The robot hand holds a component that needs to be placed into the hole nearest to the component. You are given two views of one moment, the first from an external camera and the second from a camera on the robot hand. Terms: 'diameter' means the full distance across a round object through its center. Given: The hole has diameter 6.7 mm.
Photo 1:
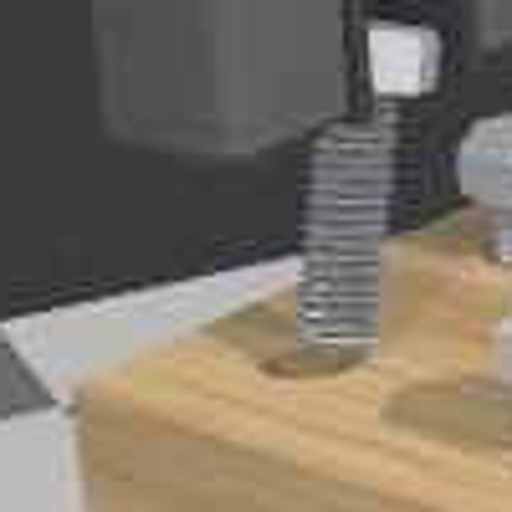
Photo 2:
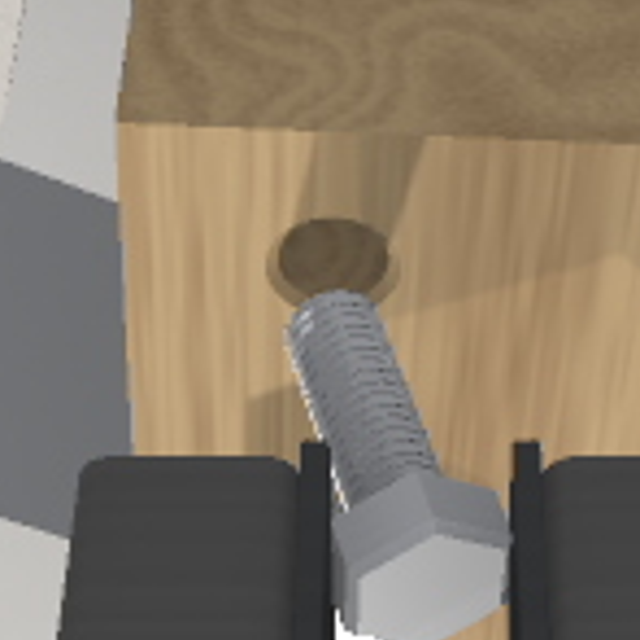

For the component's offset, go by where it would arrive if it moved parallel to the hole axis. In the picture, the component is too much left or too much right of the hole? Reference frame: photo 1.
Too much right

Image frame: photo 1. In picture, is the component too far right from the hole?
Yes

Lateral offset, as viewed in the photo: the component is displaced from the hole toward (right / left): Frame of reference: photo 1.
Right

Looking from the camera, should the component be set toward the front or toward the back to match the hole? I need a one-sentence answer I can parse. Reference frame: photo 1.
It should be set toward the back.

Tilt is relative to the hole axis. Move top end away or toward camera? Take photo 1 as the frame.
toward

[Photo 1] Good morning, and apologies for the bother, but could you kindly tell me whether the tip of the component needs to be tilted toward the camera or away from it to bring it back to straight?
Away

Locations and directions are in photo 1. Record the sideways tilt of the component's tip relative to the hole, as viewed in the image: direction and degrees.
Left, 10.6°
